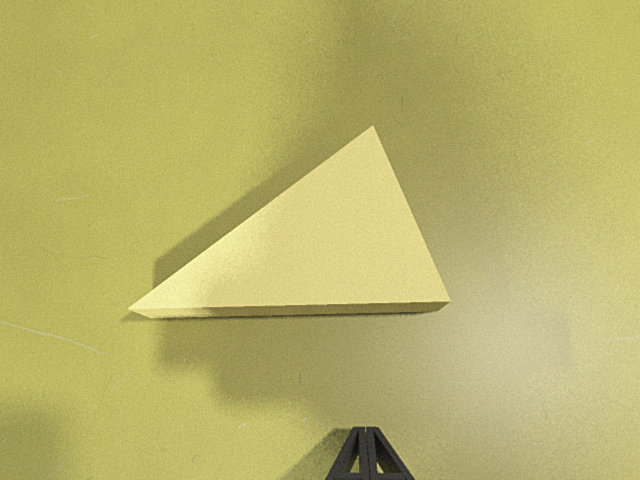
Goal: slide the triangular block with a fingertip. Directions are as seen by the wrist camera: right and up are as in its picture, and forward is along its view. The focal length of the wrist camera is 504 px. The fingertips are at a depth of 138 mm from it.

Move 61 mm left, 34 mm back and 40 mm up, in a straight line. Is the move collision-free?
Yes.

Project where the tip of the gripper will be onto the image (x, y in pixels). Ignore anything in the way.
[85, 311]

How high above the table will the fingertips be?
56 mm
